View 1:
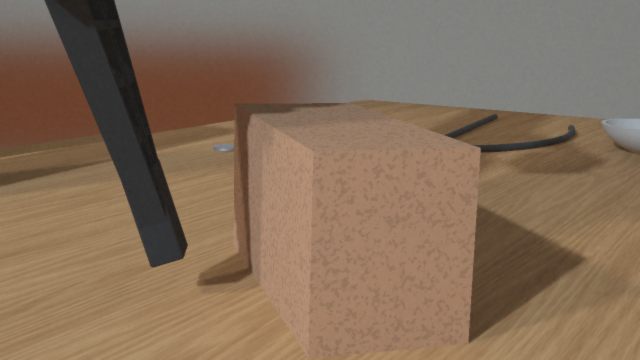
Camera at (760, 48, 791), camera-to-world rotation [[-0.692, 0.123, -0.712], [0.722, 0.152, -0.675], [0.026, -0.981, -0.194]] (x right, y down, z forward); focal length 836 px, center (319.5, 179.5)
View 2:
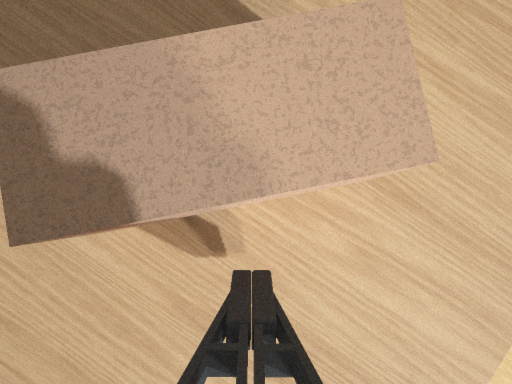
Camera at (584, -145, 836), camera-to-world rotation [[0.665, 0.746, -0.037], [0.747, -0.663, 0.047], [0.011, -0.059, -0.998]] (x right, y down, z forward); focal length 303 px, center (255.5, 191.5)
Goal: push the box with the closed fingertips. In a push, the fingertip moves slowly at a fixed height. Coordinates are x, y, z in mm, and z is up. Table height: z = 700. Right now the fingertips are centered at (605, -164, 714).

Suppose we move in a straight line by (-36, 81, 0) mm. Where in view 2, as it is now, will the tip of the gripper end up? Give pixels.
(339, 84)

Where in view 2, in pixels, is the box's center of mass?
(221, 140)

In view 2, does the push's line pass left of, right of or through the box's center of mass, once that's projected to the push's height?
Right of it

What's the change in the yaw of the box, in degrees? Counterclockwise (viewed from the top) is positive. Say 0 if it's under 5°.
33
